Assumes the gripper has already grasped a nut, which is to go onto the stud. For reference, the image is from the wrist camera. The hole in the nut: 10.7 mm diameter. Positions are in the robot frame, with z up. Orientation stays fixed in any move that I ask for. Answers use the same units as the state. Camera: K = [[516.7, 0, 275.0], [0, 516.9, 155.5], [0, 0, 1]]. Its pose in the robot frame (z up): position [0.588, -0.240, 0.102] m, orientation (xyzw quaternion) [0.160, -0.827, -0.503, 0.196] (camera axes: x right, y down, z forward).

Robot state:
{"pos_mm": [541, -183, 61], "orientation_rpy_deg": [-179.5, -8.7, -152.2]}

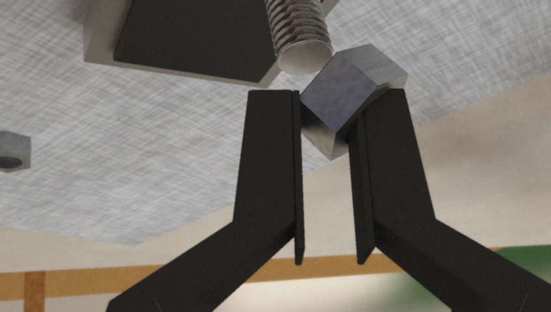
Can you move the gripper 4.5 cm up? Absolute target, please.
[541, -183, 106]
